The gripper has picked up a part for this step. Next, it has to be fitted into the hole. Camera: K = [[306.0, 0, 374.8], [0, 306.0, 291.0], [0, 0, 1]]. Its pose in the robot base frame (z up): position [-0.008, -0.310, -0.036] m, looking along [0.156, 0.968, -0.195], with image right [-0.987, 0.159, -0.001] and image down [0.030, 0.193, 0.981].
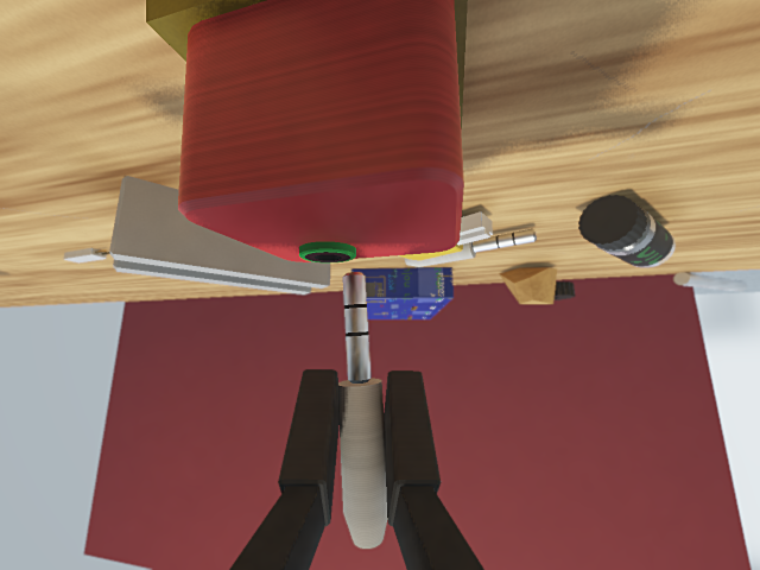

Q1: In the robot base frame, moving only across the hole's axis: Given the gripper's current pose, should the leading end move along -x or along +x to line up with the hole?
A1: +x

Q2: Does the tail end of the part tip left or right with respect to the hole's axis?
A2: Right

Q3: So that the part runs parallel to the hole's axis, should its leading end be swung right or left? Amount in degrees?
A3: Right, 2°

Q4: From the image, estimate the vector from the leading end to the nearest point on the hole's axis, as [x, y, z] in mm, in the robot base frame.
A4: [4.5, -9.4, 0.8]

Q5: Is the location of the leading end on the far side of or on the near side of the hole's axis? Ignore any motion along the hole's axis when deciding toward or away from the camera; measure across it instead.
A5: Far side

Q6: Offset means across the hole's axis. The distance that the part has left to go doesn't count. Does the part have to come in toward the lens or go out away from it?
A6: in

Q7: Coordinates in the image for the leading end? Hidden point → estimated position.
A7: (353, 273)

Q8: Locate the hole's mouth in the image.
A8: (327, 257)

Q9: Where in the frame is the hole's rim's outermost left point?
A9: (314, 257)

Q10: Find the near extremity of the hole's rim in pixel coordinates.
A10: (327, 254)

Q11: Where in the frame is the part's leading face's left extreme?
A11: (345, 273)

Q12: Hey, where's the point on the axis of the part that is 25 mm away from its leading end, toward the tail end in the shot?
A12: (358, 363)

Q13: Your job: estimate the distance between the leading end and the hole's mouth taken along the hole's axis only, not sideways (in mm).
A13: 2.7 mm

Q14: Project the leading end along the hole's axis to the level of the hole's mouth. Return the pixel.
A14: (353, 264)
